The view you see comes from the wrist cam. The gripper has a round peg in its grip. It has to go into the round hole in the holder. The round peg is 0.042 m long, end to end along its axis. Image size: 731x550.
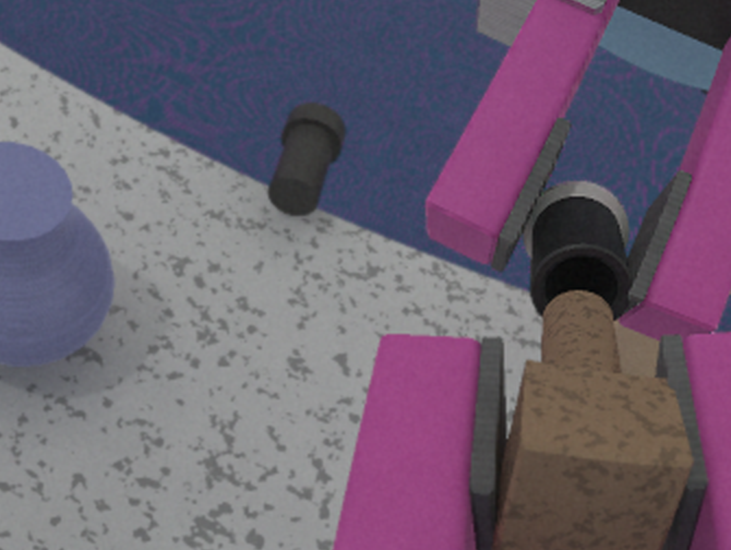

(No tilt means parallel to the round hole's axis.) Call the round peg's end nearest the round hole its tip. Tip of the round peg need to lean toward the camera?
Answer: Yes

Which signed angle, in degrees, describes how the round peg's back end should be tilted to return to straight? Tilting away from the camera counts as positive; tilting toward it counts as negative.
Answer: +2°
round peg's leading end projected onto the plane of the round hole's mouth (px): [577, 313]
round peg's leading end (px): [577, 321]
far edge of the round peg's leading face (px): [580, 350]

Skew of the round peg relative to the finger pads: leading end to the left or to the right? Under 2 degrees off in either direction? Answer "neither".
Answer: neither
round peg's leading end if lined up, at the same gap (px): [582, 297]
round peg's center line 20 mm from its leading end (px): [582, 398]
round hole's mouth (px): [581, 290]
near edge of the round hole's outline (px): [578, 258]

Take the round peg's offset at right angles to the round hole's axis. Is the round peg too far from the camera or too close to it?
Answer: Too far from the camera, by 3.6 mm.

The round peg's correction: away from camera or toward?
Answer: Toward the camera.
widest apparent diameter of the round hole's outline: 74 px
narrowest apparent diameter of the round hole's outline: 63 px
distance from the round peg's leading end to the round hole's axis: 3.7 mm
